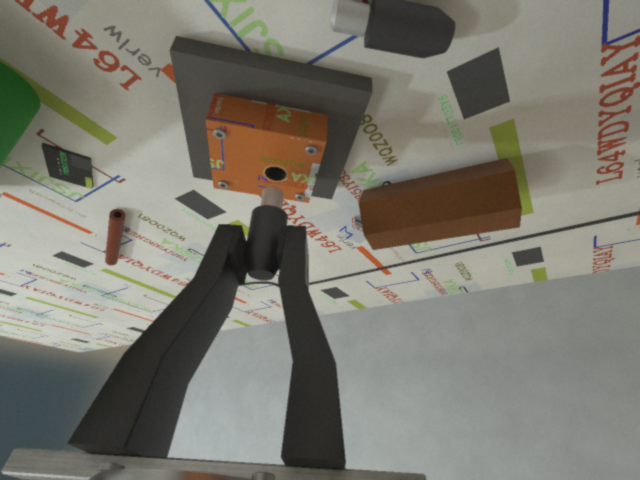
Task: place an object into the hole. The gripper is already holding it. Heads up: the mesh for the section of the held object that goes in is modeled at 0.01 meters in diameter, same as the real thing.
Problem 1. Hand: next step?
It's lined up and straight, so slide it straight in.
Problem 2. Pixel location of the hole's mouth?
[275, 173]
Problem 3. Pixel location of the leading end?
[273, 190]
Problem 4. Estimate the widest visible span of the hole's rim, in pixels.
22
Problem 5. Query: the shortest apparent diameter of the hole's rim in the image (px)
14
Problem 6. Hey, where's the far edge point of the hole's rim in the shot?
[274, 180]
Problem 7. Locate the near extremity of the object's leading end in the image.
[274, 186]
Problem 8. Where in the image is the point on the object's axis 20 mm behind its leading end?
[268, 226]
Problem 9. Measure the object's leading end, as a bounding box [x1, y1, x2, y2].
[266, 186, 280, 195]
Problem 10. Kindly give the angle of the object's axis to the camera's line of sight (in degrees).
53
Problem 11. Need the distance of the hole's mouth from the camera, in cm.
17.3 cm
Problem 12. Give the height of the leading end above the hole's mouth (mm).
10.4
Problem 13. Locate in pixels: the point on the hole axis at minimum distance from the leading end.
[273, 190]
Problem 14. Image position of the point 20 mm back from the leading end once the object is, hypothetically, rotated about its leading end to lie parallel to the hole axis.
[268, 226]
